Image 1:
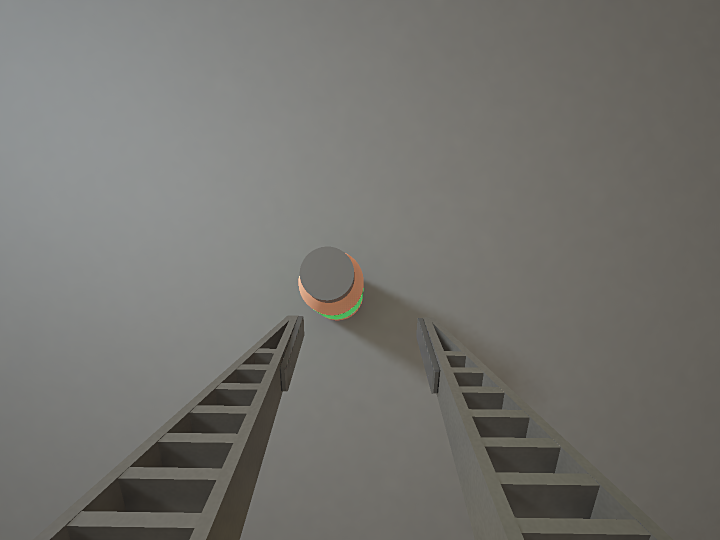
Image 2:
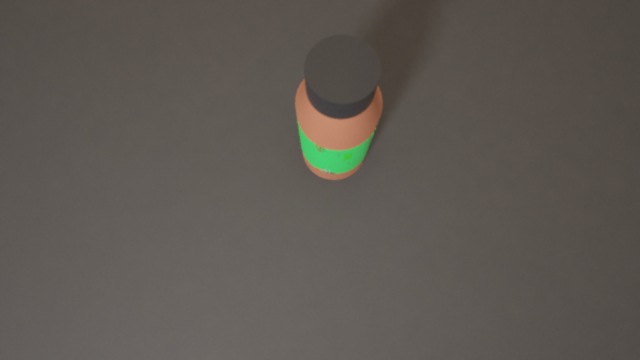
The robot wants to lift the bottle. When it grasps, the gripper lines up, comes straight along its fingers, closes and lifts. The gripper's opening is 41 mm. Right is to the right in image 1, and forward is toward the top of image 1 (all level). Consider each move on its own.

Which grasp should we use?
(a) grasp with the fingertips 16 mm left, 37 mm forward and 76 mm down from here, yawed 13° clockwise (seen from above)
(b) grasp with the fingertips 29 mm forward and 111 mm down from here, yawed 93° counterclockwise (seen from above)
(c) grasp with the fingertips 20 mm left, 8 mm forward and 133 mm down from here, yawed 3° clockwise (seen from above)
(a)

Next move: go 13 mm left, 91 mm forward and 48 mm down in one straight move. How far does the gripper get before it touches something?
All the way

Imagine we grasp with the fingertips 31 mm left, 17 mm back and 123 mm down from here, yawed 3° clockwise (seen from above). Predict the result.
The fingers miss it, and close on air.

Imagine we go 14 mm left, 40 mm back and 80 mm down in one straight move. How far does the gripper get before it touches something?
All the way

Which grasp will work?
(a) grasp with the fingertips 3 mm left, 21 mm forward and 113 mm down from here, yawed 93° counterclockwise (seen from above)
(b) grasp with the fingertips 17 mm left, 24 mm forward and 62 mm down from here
(b)

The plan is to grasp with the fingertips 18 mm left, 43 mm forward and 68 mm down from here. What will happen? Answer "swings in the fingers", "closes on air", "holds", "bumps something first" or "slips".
holds
